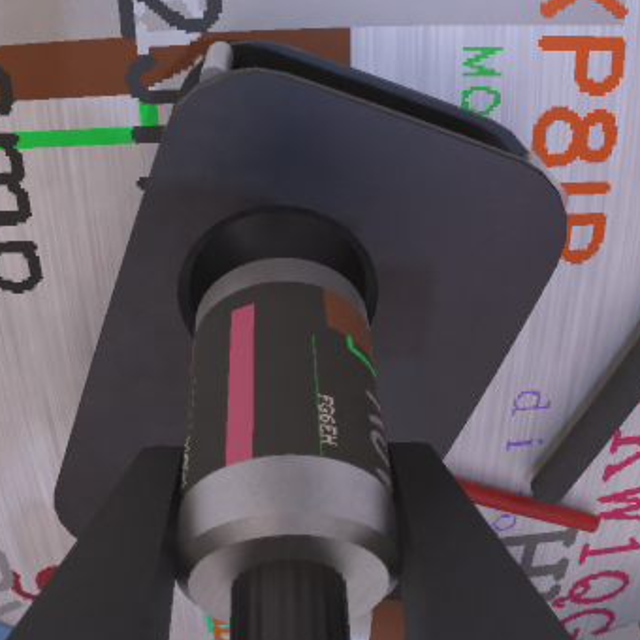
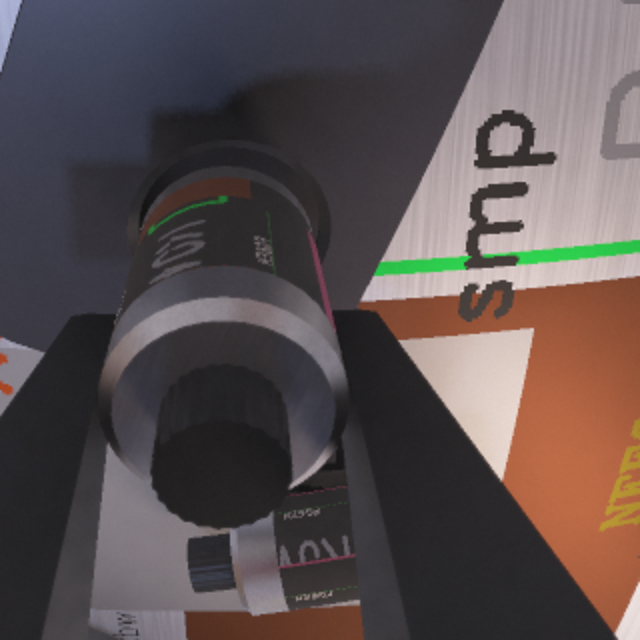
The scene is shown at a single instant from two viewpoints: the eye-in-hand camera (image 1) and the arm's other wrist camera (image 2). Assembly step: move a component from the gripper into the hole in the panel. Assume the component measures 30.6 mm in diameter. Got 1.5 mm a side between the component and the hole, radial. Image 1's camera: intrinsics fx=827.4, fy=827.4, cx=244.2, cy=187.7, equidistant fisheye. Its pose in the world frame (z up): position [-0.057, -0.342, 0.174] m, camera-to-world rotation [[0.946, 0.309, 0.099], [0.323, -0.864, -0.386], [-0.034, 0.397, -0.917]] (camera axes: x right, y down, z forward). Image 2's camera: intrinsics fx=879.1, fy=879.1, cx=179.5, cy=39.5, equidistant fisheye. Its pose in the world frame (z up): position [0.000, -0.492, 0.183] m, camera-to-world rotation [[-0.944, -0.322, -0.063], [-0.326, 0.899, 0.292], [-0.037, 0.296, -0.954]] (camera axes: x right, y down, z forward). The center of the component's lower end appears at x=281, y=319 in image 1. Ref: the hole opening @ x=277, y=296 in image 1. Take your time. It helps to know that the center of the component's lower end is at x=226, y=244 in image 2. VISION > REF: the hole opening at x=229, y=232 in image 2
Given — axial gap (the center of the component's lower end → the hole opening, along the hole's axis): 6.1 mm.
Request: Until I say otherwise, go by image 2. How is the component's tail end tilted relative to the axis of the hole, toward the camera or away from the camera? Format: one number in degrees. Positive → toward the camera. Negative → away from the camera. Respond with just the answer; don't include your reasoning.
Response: 8
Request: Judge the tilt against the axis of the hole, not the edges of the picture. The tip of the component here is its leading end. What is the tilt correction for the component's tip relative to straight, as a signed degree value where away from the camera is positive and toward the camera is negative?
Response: -8°
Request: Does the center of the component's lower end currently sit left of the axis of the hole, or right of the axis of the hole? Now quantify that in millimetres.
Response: 0.6 mm left
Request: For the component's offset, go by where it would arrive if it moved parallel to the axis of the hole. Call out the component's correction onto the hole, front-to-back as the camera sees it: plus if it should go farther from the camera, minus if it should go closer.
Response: +1.0 mm
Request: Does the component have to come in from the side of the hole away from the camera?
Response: No
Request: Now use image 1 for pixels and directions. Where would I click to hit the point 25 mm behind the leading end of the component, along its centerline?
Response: x=284, y=421
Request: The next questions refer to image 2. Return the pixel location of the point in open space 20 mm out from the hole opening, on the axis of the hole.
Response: x=230, y=292
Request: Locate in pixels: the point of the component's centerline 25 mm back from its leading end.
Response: x=225, y=306
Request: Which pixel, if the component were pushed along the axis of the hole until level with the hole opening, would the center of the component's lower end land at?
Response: x=226, y=228
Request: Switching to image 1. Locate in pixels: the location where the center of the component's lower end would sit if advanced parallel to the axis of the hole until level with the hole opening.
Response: x=281, y=301
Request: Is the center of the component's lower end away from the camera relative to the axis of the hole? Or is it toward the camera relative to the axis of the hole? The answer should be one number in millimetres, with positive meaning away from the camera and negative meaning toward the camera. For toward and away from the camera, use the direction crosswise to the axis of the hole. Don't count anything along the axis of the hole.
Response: 1.0
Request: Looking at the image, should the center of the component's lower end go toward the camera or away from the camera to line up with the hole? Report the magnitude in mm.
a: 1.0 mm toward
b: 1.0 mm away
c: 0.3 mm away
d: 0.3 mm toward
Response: a
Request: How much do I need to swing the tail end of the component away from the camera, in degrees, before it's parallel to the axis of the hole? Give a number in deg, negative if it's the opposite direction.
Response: -8
